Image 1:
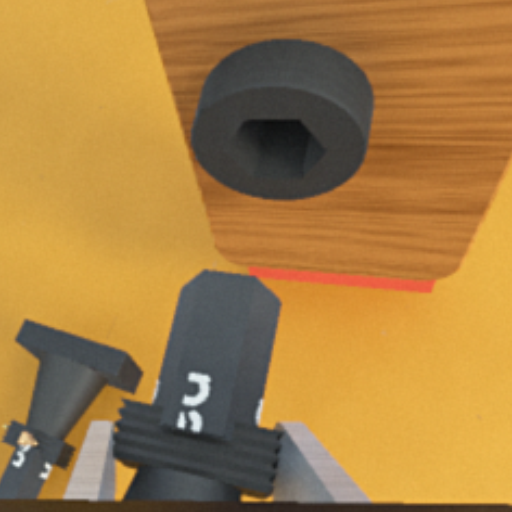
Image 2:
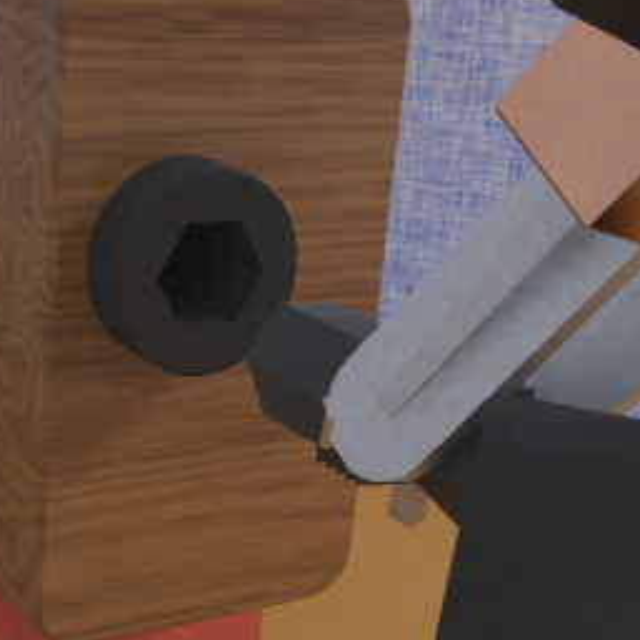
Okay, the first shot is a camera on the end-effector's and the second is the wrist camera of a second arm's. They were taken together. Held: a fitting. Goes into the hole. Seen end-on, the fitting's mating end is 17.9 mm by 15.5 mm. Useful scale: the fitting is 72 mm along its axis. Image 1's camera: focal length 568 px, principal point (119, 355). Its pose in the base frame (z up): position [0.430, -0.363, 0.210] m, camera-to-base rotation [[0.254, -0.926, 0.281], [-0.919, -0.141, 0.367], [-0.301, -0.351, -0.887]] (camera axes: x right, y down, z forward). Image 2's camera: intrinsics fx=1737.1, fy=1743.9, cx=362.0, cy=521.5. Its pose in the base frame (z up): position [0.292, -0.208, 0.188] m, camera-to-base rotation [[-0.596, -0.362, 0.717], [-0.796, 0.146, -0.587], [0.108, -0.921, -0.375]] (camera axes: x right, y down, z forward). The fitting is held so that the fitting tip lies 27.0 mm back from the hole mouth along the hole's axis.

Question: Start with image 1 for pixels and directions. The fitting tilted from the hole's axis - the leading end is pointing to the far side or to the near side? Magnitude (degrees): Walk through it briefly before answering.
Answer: If it were straight, the fitting would be seen about 65° from end-on
It's seen about 65° from end-on
Its rear end leans 65 - 65 = 0°
Answer: 0°

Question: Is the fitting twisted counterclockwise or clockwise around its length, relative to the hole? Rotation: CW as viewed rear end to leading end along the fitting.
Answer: Clockwise

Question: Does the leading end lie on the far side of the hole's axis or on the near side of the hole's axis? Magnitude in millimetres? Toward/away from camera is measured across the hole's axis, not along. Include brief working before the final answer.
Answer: Image 1: leading end at (230, 291), hole at (274, 151)
Image 2: leading end at (296, 357), hole at (211, 275)
Let g be the gap along the axis, d the offset away from image 1's camera, and s the offset to the right in image 1
s ≈ -2.2 mm
In image 1 it looks 23.9 mm out along the axis: 0.78 g + 0.62 d + 0.01 s = 23.9
In image 2 it looks 4.9 mm across the axis (down is positive): 0.97 d - 0.23 s = 4.9
Solving: g = 27.1 mm, d = 4.5 mm
Answer: Far side, 4.5 mm

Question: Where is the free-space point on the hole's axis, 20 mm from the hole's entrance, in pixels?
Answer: (253, 247)

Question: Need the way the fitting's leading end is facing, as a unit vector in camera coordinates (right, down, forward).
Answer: [0.25, -0.93, 0.28]

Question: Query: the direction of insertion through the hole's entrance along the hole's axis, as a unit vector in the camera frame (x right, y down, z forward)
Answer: [0.25, -0.93, 0.28]

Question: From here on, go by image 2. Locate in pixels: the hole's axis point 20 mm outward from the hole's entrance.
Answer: (288, 312)

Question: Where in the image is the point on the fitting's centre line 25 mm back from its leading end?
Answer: (410, 416)

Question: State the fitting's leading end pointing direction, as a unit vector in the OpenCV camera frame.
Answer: [-0.60, -0.36, 0.72]

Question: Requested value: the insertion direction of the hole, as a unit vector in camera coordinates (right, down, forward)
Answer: [-0.60, -0.36, 0.72]

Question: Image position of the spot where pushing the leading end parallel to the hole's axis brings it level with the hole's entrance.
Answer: (192, 302)

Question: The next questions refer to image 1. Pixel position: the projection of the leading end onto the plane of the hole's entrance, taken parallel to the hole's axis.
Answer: (259, 164)
